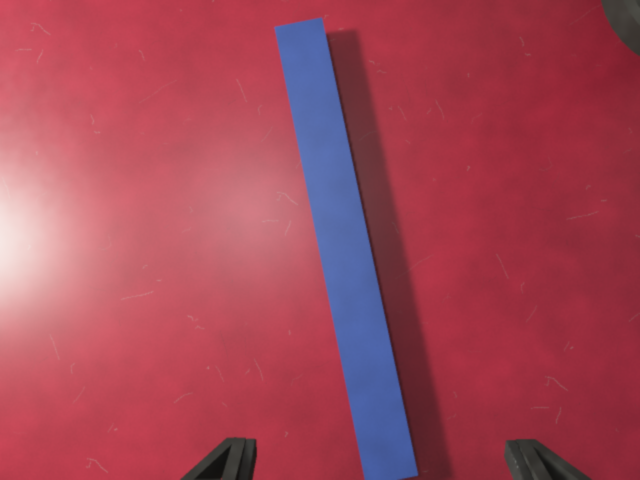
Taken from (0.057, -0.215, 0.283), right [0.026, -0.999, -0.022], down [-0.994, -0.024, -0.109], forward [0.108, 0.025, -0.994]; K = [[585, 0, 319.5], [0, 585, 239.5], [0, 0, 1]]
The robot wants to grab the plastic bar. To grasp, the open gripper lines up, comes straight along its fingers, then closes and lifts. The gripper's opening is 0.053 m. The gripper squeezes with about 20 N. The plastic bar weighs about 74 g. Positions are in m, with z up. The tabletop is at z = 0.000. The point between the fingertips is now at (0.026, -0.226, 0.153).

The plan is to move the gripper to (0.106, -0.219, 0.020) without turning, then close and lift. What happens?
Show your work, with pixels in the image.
Open fingertips: (286, 194) and (403, 194)
Their height above the table: 0.020 m
Way in: clear.
Between the pads: nothing. They close 0.003 m short of it.
Answer: The fingers miss it, and close on air.

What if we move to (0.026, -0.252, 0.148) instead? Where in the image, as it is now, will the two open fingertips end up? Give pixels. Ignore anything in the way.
(377, 445) and (618, 446)

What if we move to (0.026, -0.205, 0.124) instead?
(191, 417) and (391, 418)

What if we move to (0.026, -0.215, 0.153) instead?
(203, 448) and (449, 449)

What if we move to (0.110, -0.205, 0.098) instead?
(223, 136) and (386, 135)
